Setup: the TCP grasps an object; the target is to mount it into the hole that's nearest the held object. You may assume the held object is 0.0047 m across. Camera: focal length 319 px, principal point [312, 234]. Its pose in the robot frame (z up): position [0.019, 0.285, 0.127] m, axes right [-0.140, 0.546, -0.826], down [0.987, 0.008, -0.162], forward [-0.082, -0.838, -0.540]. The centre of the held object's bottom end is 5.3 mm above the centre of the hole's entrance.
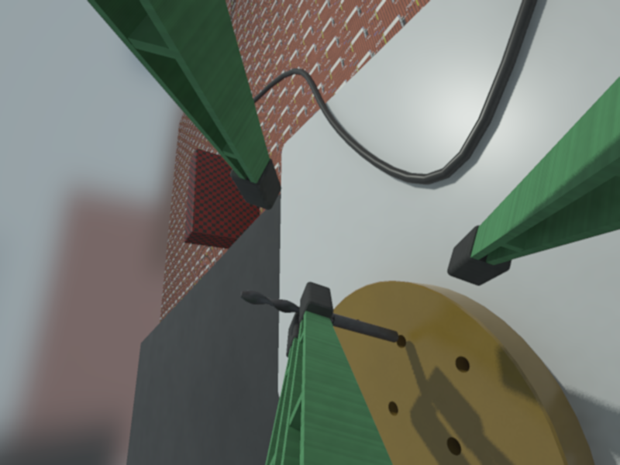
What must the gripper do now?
Swing the object's rear end 14° toward the bottom of the picture and 14° to the near side, pivoting on its leading end. Shift the object 1.7 mm toward the bottom of the picture and 2.1 mm to the far side. Then slide it straight in.

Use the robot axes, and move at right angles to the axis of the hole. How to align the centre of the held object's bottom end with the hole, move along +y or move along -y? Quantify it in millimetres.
1.5 mm -y

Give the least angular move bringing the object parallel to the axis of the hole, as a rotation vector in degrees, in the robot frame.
[-17, 10, 0]

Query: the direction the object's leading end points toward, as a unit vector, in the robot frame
[0.16, 0.30, -0.94]

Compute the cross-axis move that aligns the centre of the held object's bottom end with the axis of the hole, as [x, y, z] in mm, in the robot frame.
[2.2, -1.5, 0.0]
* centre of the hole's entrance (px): [401, 341]
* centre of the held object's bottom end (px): [395, 337]
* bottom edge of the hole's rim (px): [401, 348]
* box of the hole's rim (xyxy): [396, 334, 406, 348]
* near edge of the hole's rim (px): [406, 341]
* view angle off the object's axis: 57°
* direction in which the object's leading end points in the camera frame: [0.92, 0.32, 0.24]
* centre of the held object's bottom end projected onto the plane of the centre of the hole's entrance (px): [404, 336]
